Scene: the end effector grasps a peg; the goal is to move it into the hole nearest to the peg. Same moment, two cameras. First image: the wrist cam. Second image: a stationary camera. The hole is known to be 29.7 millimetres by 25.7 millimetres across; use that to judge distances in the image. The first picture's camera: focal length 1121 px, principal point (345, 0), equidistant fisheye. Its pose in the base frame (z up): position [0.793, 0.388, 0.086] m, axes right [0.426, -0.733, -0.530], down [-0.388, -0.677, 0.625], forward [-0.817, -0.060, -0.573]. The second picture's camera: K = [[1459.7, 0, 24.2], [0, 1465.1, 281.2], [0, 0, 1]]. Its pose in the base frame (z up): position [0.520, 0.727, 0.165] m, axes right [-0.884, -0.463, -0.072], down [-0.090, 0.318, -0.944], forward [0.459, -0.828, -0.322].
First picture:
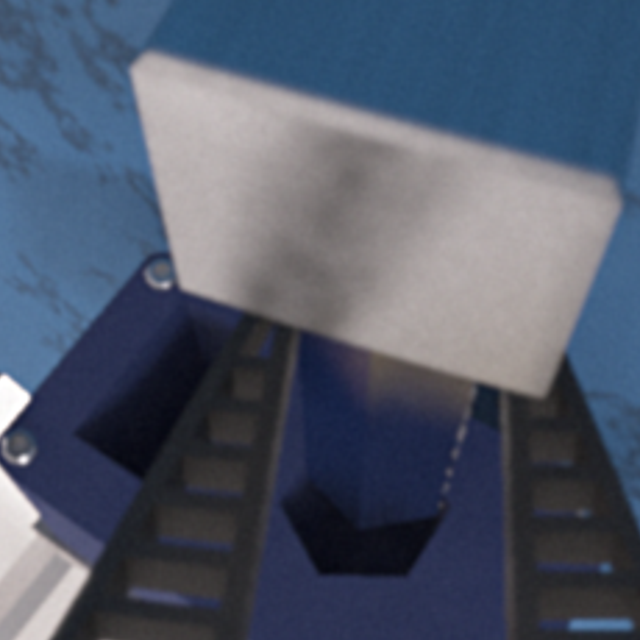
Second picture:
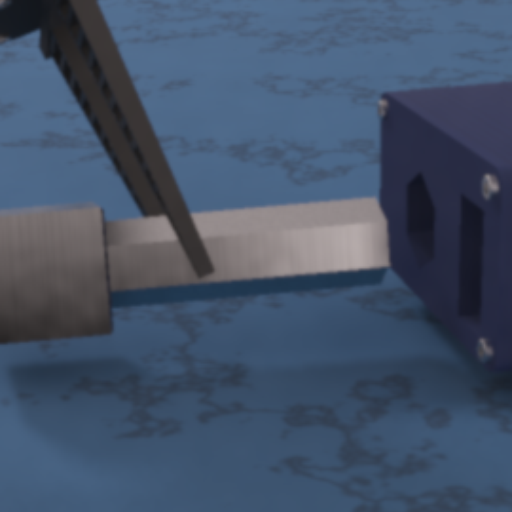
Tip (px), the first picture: (383, 460)
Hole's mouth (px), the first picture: (364, 505)
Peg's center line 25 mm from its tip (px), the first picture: (390, 403)
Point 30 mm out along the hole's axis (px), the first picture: (365, 447)
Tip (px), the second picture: (377, 241)
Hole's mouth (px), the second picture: (420, 220)
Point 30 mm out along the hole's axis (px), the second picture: (318, 229)
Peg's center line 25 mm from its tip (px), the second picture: (292, 248)
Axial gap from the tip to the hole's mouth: 12.3 mm
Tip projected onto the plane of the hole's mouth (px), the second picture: (419, 237)
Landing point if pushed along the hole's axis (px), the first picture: (382, 483)
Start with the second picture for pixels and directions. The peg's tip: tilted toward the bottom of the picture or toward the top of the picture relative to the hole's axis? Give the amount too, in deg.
0 degrees
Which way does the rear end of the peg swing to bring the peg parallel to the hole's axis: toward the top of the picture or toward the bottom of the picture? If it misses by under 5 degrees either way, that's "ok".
ok
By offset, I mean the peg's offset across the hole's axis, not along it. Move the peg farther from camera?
No
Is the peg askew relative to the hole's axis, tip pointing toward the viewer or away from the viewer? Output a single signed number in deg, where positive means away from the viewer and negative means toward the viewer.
-1
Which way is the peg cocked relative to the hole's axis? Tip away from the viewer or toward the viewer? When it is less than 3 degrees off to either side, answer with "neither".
neither
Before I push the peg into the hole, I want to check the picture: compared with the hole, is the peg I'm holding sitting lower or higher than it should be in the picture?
lower
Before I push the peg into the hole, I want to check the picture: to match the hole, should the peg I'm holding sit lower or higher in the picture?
higher
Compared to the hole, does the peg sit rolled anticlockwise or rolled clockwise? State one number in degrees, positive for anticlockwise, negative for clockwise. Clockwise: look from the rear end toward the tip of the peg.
+13
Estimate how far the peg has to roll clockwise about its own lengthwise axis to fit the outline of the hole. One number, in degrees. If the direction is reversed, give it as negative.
+13
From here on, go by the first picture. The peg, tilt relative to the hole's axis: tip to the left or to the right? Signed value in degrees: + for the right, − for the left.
-1
